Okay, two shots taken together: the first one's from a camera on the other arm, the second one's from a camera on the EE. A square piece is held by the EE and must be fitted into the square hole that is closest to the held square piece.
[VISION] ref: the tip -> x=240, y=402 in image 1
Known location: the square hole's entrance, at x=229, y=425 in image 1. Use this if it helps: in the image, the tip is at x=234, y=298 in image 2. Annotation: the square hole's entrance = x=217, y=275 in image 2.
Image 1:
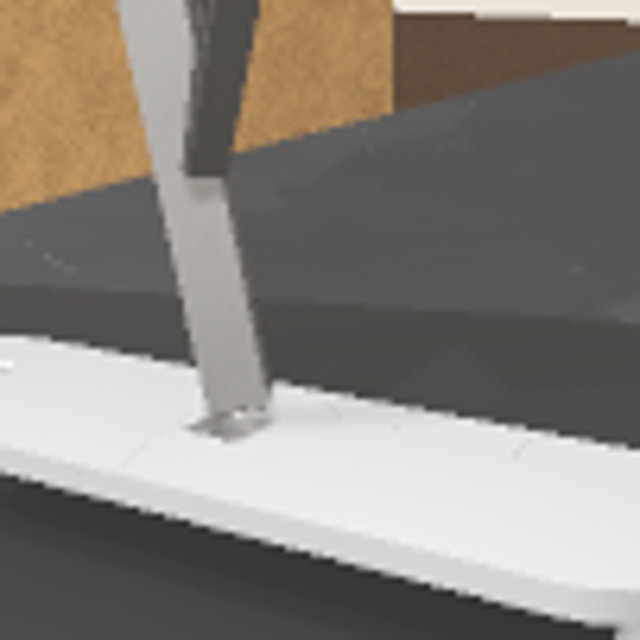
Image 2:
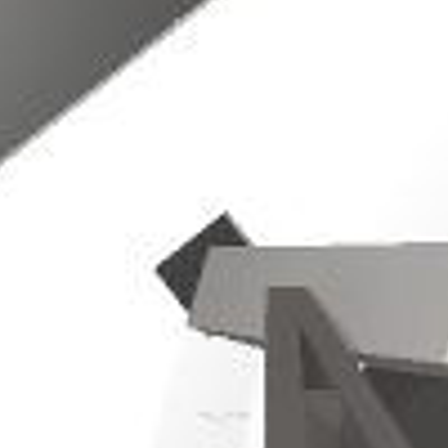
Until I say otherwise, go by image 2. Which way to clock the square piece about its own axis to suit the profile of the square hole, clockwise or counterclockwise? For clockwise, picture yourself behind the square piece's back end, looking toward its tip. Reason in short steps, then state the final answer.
Across its tip, its midline runs from x=222, y=337 to x=246, y=259
Matched to the square hole, that would run from x=203, y=325 to x=264, y=271
So it's rolled about 33° counterclockwise
So: clockwise
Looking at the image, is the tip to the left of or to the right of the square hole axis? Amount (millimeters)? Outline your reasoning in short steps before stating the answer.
Tip at x=234, y=298, square hole at x=217, y=275
Gap along the axis ≈ 2.6 mm
Pushed straight in, it lands at x=227, y=293
Its miss has a component of 10.5 px right
Scale that way ≈ 9.69 px/mm
Offset = 10.5 / 9.69 = 1.1 mm
So: 1.1 mm right
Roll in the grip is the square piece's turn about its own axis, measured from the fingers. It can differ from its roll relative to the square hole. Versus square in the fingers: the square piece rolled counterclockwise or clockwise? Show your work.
Across its tip, its midline runs from x=222, y=337 to x=246, y=259
Square in the fingers, that would run from x=234, y=339 to x=234, y=257
So it's rolled about 18° clockwise
So: clockwise
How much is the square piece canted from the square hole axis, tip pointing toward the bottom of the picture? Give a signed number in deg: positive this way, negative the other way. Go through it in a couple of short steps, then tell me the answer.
Tip at x=234, y=298
30 mm back along its center line: x=344, y=307
If it were straight, that would be at x=328, y=366
The difference has a component of 56.9 px toward the top of the picture
At about 11.76 px/mm, that's 56.9 / 11.76 = 4.8 mm
Its back end leans asin(4.8 / 30) = 9° that way, so its tip points toward the bottom of the picture
So: 9
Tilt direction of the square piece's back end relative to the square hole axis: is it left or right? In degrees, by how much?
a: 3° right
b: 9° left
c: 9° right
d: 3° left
a
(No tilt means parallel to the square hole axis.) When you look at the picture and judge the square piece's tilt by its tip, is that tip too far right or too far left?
The tip is too far left.
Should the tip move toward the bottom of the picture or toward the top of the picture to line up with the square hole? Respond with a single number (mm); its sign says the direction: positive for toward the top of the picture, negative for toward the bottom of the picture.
2.0
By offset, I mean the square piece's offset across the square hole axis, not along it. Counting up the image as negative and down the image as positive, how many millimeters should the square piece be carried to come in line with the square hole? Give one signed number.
-2.0 mm
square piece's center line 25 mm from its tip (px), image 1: x=202, y=225
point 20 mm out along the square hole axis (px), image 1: x=224, y=281
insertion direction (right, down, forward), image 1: [0.08, 0.92, 0.38]
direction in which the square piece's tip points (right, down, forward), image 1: [0.25, 0.90, 0.34]
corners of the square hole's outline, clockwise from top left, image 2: x=153, y=269, x=226, y=210, x=280, y=280, x=208, y=338
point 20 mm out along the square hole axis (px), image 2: x=272, y=314
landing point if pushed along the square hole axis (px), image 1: x=241, y=420
